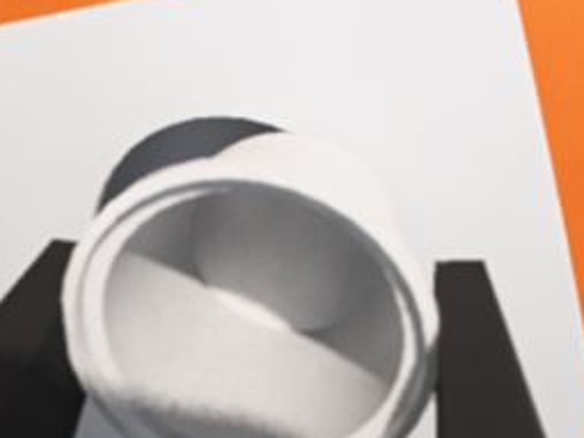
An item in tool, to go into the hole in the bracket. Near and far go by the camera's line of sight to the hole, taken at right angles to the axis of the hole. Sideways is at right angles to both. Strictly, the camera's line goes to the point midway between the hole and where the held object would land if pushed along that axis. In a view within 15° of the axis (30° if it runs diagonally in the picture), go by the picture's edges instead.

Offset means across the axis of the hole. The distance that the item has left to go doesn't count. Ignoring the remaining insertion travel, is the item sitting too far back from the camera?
No.
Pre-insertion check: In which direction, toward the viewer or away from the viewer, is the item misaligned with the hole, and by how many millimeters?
Toward the viewer, 5.5 mm
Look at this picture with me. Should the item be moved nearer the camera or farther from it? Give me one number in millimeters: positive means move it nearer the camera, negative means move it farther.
-5.5 mm
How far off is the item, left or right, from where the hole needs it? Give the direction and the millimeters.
4.4 mm right
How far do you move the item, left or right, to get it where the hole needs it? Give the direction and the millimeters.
4.4 mm left
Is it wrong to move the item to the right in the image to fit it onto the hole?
Yes
